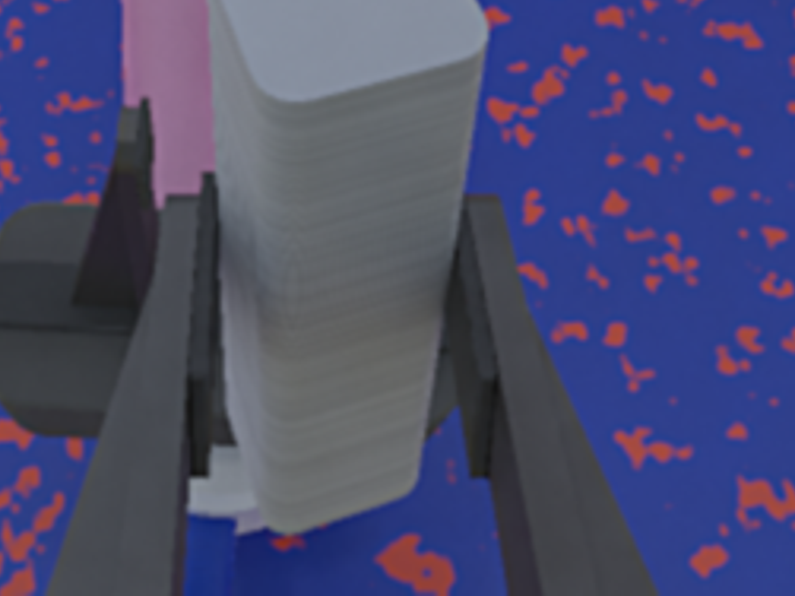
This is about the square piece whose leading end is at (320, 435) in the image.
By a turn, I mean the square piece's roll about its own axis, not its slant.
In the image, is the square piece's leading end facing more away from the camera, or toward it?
Away

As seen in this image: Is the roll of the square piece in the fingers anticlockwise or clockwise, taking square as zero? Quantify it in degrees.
Anticlockwise, 18°
